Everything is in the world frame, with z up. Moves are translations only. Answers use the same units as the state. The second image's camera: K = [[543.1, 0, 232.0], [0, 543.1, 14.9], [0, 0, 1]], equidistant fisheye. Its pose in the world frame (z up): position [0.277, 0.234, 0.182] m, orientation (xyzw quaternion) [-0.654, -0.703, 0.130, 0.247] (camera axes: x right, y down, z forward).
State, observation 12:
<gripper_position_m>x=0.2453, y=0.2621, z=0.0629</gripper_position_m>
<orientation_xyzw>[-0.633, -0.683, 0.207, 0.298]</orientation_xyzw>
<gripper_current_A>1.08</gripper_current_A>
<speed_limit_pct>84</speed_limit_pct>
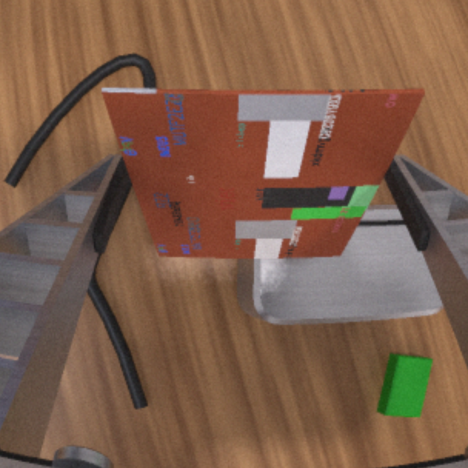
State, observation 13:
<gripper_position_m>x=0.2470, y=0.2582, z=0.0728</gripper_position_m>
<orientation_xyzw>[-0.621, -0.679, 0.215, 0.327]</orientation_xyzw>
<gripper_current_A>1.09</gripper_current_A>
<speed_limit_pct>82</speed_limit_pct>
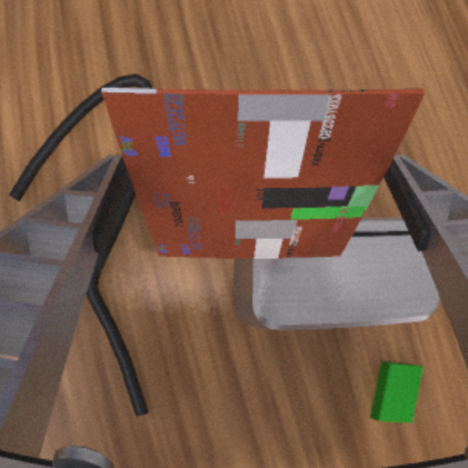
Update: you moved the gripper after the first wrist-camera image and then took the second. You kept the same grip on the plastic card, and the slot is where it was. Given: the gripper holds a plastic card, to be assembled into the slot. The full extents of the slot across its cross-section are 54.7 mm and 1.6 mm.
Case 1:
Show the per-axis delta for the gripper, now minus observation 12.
x=0.0017, y=-0.0039, z=0.0099

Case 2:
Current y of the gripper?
0.2582
